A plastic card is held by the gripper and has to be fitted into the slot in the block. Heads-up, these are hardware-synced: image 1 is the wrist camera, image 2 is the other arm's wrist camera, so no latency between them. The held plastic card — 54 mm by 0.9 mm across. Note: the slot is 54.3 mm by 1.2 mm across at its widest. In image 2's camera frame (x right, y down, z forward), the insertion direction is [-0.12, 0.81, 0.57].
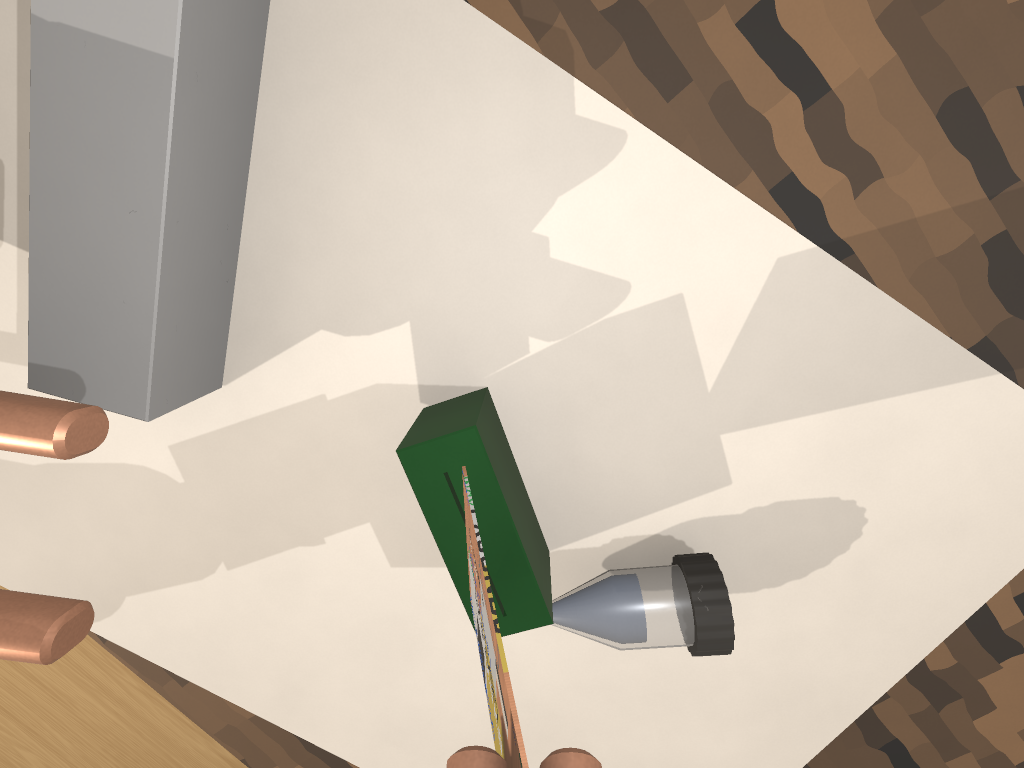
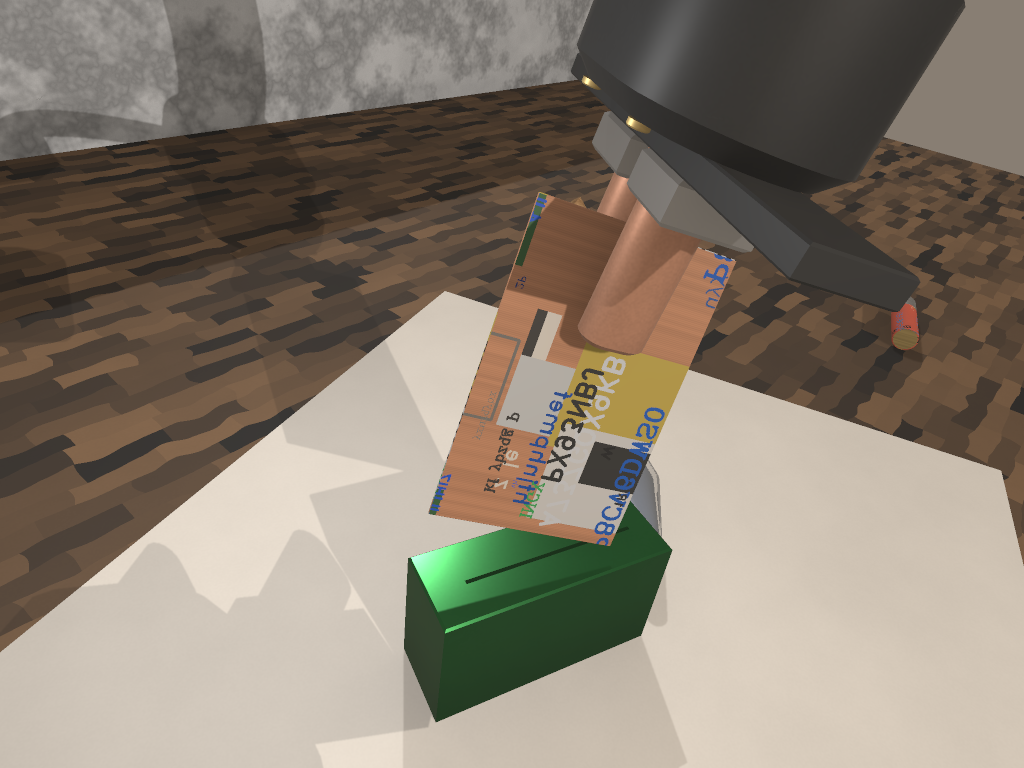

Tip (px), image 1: (467, 538)
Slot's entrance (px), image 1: (476, 547)
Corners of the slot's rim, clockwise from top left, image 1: (444, 476), (448, 474), (505, 613), (502, 614)
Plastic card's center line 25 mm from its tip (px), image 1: (481, 612)
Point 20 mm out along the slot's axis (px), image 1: (469, 587)
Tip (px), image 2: (522, 530)
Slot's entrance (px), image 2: (551, 553)
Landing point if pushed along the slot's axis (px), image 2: (517, 557)
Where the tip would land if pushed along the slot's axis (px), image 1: (472, 518)
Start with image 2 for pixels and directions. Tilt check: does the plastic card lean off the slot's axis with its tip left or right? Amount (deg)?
10° left
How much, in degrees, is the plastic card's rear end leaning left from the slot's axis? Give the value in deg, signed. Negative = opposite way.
-10
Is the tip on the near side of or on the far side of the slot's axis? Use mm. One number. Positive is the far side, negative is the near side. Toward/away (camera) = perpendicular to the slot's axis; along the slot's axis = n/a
-4.3
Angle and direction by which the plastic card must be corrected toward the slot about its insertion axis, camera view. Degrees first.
18° counterclockwise
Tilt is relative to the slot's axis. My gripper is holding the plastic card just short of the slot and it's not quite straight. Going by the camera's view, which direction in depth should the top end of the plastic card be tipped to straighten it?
Toward the camera
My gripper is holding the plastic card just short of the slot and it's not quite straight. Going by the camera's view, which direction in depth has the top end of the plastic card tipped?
Away from the camera
